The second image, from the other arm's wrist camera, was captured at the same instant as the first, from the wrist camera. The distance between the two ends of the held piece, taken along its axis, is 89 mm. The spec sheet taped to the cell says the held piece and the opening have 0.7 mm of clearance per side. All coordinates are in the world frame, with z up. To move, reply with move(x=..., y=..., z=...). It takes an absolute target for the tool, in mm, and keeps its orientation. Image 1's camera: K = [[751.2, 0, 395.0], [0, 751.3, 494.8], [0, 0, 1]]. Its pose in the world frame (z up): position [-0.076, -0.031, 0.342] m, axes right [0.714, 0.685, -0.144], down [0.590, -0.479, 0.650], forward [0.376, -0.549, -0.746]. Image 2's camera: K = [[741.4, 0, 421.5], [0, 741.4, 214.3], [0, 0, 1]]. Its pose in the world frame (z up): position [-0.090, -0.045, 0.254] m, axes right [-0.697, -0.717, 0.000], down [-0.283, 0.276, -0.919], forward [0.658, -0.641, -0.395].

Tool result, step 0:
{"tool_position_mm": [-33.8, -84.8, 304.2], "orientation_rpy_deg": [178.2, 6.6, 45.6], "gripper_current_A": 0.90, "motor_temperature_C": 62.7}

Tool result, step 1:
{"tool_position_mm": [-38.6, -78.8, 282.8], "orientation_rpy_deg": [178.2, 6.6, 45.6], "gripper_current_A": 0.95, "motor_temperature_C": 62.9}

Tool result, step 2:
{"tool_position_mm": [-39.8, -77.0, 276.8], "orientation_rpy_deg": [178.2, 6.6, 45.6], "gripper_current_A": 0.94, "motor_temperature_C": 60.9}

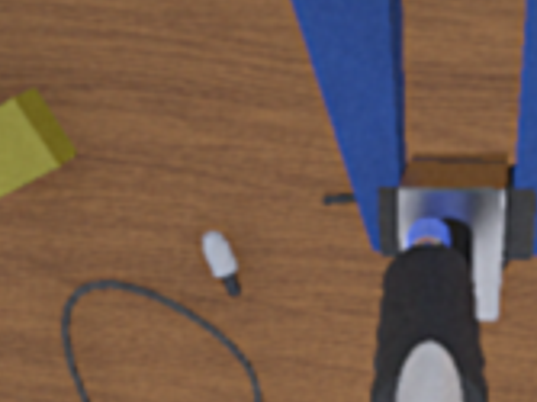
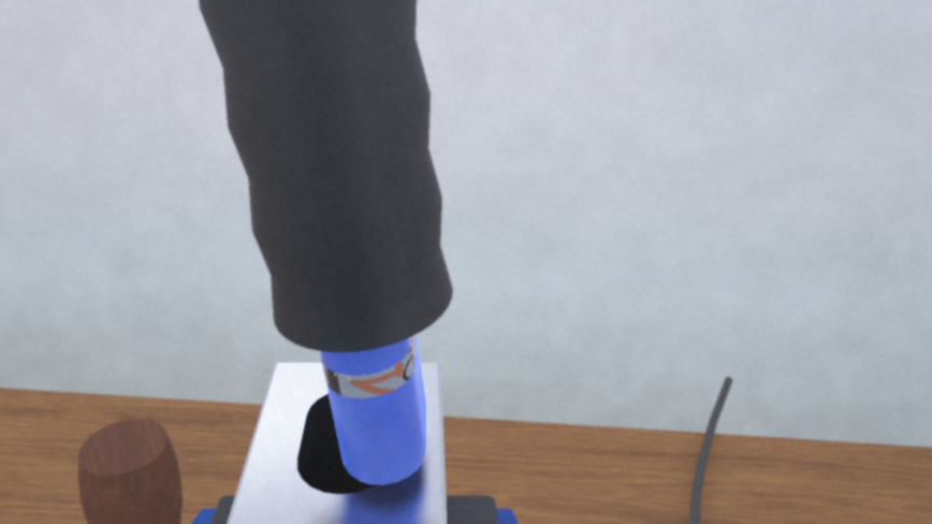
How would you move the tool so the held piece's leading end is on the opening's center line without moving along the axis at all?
move(x=-36.2, y=-74.9, z=276.8)
